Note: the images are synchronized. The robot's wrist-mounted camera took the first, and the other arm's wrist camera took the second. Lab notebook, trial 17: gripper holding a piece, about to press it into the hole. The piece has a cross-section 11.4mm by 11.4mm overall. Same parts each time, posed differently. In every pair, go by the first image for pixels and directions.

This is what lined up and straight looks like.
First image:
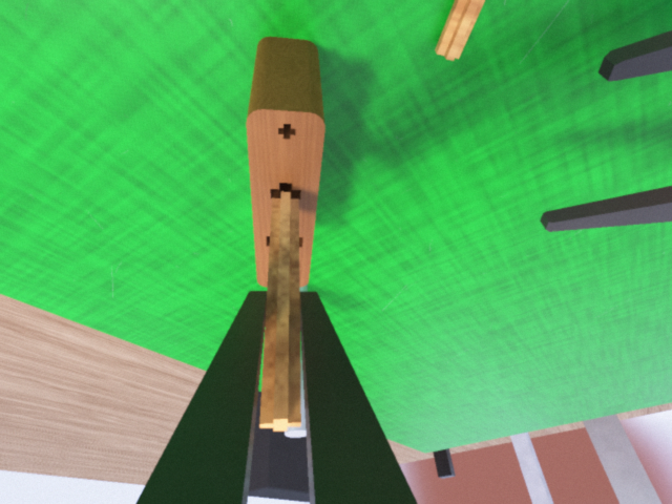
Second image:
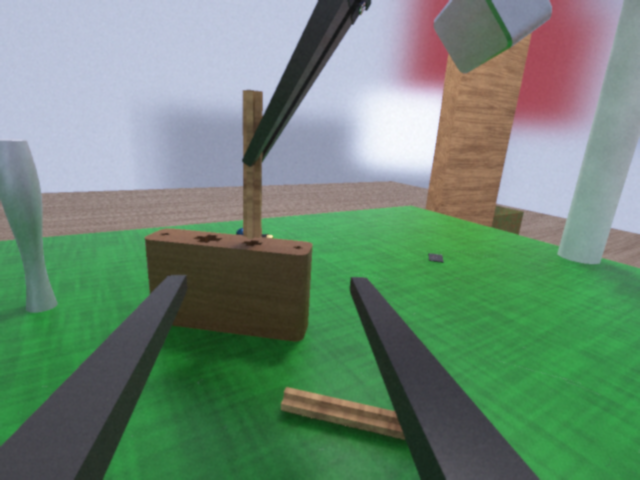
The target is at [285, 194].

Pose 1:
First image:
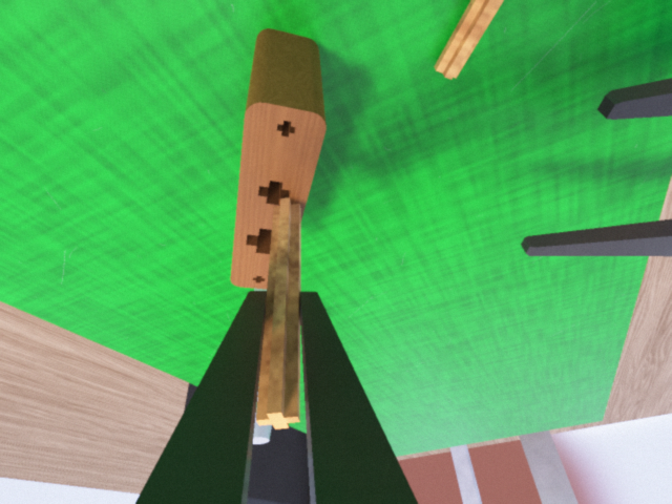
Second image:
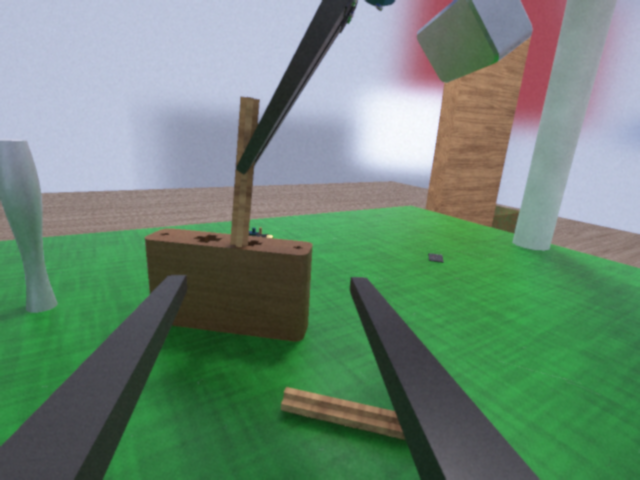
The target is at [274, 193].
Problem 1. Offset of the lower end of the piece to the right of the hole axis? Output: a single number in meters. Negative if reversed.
+0.0058
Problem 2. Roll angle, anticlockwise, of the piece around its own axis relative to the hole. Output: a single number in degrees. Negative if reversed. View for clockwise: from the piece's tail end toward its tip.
+19
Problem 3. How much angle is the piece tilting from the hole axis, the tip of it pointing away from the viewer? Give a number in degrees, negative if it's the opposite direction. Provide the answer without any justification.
+4
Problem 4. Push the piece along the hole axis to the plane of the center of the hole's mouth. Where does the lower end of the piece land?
[287, 207]

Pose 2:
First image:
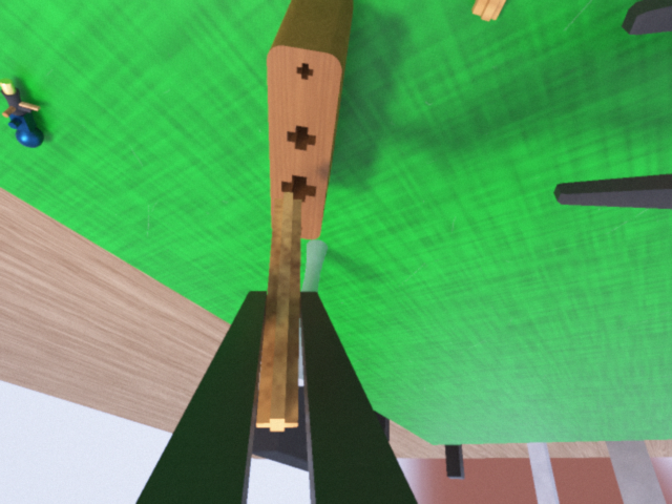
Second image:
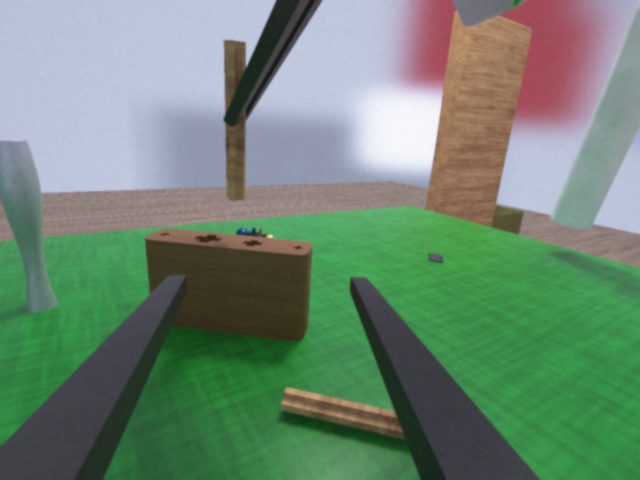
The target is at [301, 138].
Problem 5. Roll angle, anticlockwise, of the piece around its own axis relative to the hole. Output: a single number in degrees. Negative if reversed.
0
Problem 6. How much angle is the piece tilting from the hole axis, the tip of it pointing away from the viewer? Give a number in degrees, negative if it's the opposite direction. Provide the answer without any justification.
+5
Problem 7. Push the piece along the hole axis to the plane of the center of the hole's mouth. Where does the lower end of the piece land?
[299, 158]

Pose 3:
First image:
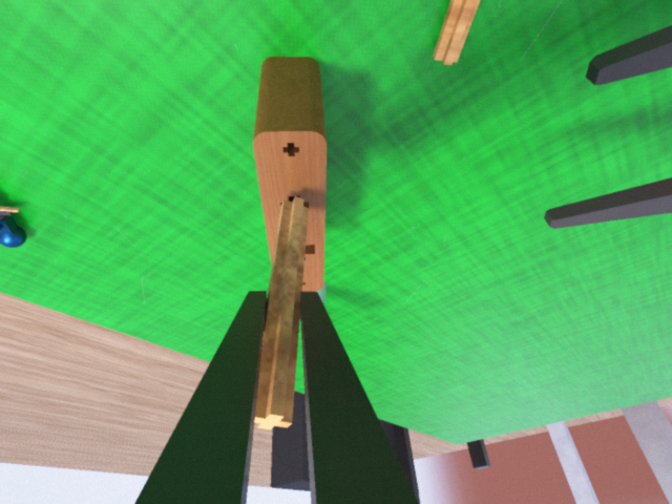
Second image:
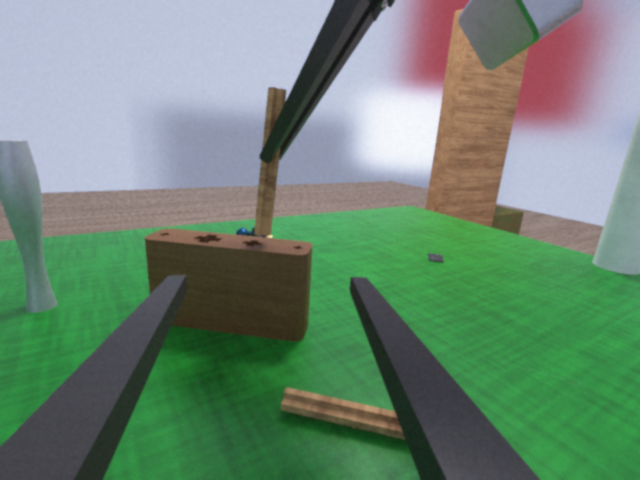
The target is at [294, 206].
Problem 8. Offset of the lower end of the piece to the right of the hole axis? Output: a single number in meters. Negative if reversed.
0.0000
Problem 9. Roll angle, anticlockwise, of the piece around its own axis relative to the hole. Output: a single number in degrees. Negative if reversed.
-24
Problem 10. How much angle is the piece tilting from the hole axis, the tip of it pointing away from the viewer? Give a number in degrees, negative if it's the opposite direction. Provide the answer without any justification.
+4
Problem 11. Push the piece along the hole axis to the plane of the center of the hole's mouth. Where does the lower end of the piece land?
[294, 195]

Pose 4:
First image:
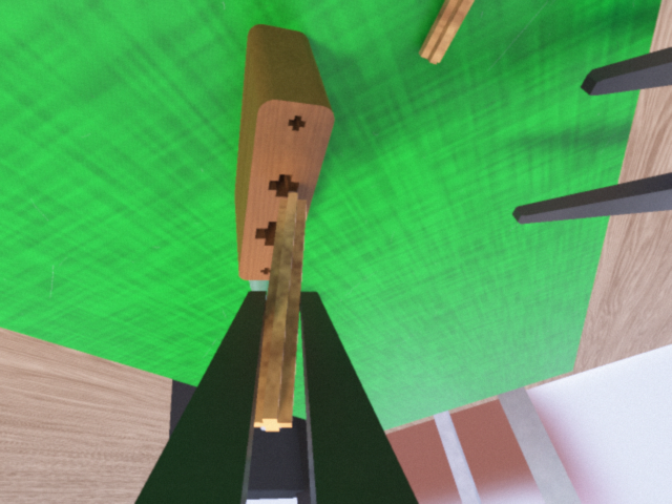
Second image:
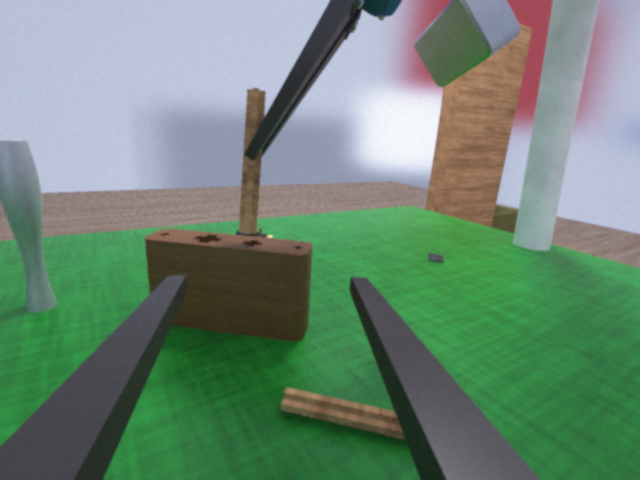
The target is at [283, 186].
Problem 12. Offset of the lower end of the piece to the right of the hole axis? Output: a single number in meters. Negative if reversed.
+0.0029
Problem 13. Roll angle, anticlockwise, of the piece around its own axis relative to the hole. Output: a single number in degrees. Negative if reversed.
+12
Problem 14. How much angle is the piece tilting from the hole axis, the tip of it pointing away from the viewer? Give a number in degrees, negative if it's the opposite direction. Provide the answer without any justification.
+3
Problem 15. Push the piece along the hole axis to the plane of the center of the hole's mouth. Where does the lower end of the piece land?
[291, 190]
